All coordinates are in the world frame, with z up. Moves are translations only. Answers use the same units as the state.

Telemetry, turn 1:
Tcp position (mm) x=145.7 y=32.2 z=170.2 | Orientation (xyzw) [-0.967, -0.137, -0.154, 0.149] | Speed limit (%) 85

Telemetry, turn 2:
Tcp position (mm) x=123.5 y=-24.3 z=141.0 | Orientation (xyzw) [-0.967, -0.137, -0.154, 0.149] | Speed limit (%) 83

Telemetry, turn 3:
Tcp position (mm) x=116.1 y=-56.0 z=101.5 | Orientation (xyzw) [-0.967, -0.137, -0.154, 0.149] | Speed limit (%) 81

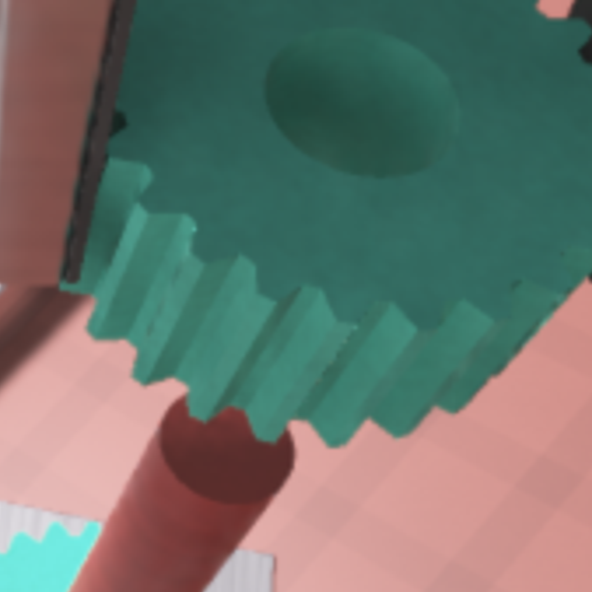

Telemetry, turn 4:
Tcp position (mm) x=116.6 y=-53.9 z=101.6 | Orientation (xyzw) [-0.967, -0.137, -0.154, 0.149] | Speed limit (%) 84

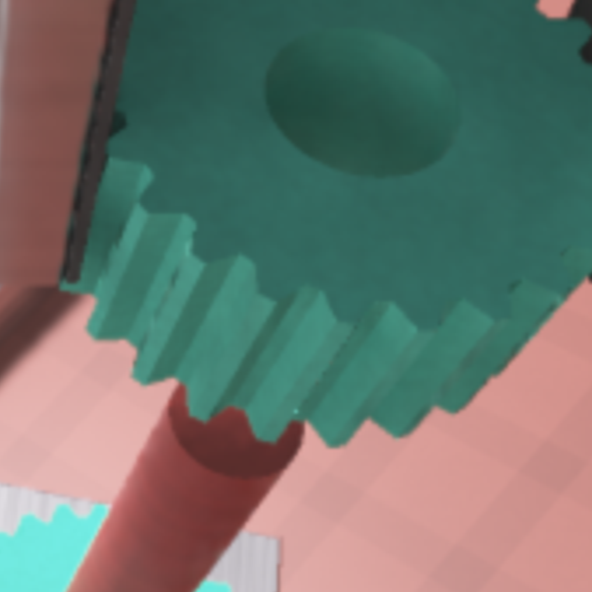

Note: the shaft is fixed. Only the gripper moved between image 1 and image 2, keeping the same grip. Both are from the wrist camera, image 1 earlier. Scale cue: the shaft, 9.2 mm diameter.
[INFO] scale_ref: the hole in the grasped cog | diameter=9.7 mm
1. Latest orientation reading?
[-0.967, -0.137, -0.154, 0.149]
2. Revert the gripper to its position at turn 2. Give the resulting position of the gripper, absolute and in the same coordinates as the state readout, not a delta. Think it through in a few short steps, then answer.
Now at x=116.6 y=-53.9 z=101.6
Move by x=6.9 y=29.6 z=39.4
x: 116.6 + 6.9 = 123.5
y: -53.9 + 29.6 = -24.3
z: 101.6 + 39.4 = 141.0
Answer: x=123.5 y=-24.3 z=141.0
